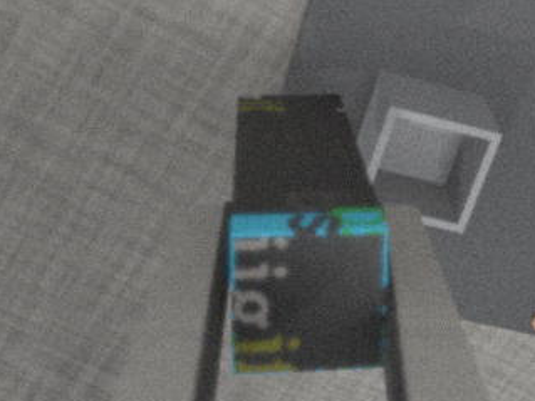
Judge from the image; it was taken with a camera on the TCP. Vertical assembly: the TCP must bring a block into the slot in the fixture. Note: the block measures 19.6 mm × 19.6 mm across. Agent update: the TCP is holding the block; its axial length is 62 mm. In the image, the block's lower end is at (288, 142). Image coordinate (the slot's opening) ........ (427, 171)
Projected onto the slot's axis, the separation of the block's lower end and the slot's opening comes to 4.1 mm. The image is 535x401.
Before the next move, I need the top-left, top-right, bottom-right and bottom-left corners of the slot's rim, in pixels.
(396, 116), (491, 140), (457, 224), (365, 202)

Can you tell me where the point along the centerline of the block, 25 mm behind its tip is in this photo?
(295, 191)

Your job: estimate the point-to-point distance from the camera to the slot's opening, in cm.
18.2 cm

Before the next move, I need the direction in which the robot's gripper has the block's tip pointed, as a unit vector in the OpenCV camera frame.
[-0.10, -0.21, 0.97]

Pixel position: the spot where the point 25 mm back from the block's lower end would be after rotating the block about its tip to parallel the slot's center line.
(288, 210)

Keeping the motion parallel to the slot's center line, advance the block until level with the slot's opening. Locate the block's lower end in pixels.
(288, 133)

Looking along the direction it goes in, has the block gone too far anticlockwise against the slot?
Yes

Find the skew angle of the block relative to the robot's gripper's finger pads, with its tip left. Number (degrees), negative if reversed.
4

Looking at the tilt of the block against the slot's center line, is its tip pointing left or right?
left

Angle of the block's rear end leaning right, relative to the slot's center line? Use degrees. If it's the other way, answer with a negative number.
4

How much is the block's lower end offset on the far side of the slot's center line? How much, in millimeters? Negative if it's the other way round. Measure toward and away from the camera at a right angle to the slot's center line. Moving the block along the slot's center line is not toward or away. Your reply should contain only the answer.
-13.7

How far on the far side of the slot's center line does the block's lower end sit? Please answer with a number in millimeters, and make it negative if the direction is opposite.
-13.7

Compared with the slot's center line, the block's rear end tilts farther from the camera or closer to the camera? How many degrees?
8° closer

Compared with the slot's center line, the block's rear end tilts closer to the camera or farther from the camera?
closer
